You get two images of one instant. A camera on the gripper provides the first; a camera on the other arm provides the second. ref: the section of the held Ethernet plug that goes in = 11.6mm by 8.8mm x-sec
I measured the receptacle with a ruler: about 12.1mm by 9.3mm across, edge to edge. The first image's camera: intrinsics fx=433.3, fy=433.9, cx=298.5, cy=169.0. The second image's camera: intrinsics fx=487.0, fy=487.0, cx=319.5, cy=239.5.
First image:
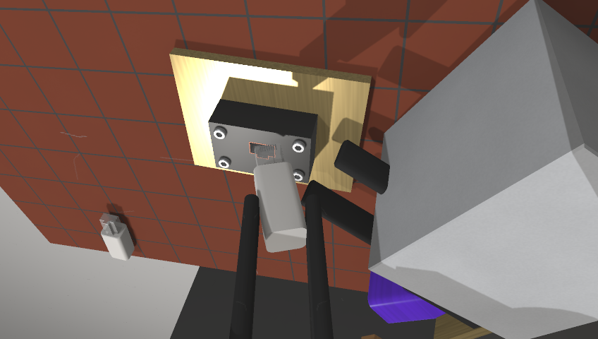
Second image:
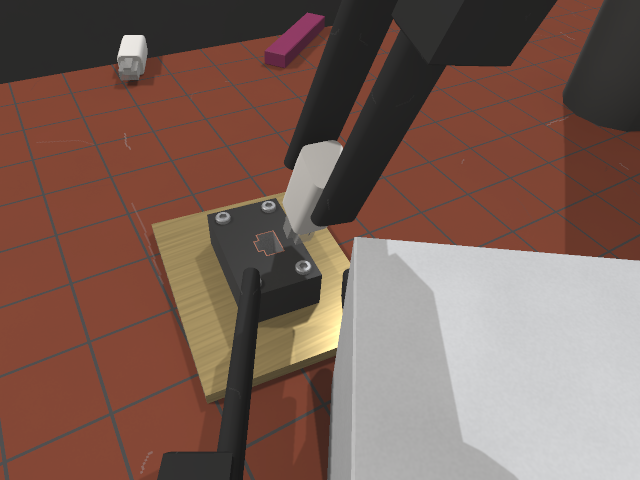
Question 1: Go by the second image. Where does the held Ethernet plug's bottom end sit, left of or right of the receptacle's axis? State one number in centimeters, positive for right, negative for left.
1.10

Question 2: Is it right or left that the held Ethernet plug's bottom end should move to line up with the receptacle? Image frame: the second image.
left

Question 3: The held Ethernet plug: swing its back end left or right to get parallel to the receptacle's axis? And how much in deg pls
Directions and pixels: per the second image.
left, 9.1°

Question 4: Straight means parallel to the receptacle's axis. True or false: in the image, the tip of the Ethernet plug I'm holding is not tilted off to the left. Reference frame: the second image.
False

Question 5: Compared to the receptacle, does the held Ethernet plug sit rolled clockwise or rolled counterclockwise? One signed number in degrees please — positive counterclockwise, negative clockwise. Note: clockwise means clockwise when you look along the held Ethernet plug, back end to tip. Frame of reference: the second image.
0.0

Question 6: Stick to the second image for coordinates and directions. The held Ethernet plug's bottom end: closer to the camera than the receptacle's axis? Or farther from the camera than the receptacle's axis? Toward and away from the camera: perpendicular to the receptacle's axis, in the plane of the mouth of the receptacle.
closer

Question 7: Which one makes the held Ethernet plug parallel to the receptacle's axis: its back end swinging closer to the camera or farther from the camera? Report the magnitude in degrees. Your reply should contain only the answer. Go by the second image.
farther, 21.5°

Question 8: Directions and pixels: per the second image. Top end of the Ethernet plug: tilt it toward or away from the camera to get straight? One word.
away
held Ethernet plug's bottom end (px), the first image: (267, 149)
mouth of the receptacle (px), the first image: (262, 149)
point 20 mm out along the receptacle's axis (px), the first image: (250, 180)
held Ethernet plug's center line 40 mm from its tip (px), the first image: (282, 220)
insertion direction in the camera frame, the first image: [0.21, -0.72, 0.66]
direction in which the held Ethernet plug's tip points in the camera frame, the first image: [-0.20, -0.73, 0.66]
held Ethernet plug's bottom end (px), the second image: (297, 229)
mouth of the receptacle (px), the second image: (270, 243)
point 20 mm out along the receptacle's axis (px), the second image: (269, 205)
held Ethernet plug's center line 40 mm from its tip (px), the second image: (321, 178)
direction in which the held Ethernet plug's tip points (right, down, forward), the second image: [-0.23, 0.39, 0.89]
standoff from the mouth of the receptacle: 0.86 cm
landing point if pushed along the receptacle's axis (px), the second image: (297, 245)
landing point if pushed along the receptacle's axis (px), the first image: (272, 136)
